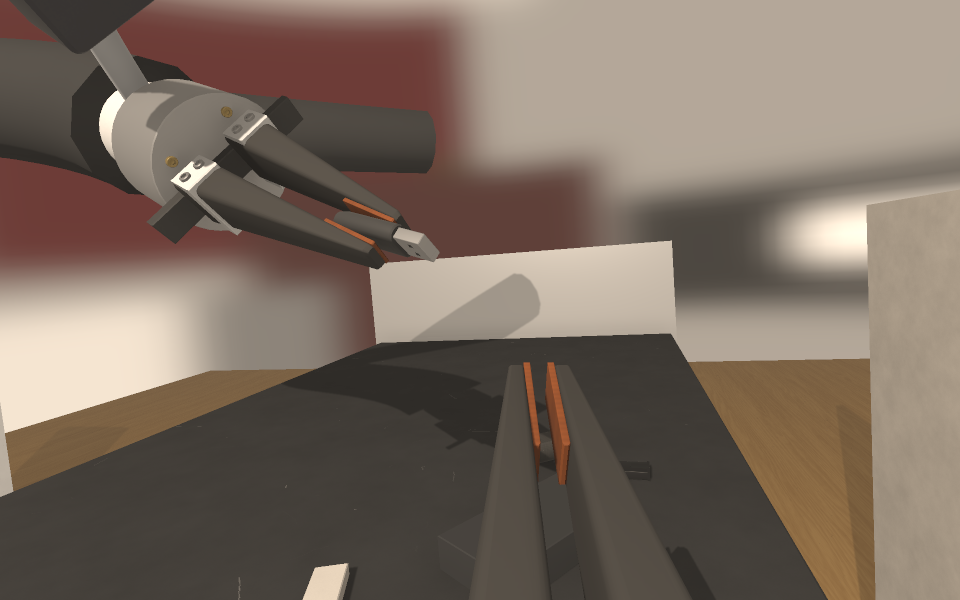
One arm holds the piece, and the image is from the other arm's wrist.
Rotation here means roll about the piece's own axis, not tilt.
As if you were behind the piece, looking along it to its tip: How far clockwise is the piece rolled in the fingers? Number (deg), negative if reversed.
6

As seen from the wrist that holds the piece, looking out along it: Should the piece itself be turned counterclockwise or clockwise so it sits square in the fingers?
counterclockwise

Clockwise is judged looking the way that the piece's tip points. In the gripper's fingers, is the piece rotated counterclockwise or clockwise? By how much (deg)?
clockwise, 6°
